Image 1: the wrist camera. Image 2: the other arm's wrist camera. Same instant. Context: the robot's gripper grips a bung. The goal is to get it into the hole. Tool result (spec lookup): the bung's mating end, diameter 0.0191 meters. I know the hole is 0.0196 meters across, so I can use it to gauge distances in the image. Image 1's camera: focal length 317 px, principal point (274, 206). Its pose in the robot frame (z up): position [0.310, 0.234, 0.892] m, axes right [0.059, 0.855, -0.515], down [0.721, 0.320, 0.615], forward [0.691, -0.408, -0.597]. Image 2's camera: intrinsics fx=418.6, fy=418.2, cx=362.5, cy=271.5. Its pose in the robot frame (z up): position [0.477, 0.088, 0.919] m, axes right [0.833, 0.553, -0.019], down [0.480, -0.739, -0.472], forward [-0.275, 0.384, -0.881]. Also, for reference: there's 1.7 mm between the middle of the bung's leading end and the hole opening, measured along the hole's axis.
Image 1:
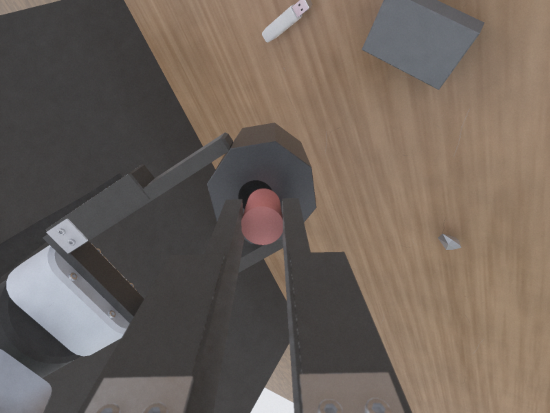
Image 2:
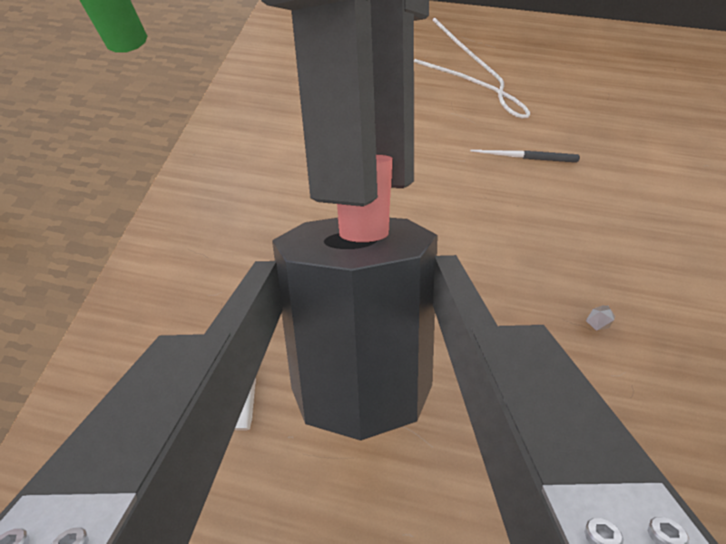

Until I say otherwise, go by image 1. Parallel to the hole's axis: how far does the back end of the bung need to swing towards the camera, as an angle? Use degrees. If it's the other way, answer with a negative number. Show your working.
If it were straight, the bung would be seen about 22° from end-on
It's seen about 23° from end-on
Its back end leans 23 - 22 = 1° further from the camera, so its leading end points nearer to the camera
=> 1

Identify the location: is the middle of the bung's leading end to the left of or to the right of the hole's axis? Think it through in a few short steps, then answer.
Leading end at (263, 203), hole at (256, 197)
Gap along the axis ≈ 1.7 mm
Pushed straight in, it lands at (263, 202)
Its miss has a component of 8.3 px to the right
Scale that way ≈ 1.82 px/mm
Offset = 8.3 / 1.82 = 4.6 mm
=> right

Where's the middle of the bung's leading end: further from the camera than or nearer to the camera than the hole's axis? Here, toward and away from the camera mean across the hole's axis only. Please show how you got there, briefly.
Image 1: leading end at (263, 203), hole at (256, 197)
Image 2: leading end at (364, 233), hole at (350, 240)
Let g be the gap along the axis, d the offset away from image 1's camera, and s the offset to the right in image 1
s ≈ 4.6 mm
In image 1 it looks 3.0 mm out along the axis: 0.36 g + 0.93 d - 0.03 s = 3.0
In image 2 it looks 2.2 mm out along the axis: 0.95 g - 0.21 d + 0.24 s = 2.2
Solving: g = 1.7 mm, d = 2.7 mm
=> further
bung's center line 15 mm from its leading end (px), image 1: (262, 215)
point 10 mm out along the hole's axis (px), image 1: (255, 204)
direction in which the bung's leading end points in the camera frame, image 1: [0.00, -0.40, 0.92]
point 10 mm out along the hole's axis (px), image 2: (349, 213)
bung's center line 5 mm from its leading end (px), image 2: (363, 220)
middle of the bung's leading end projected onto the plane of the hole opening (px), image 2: (364, 237)
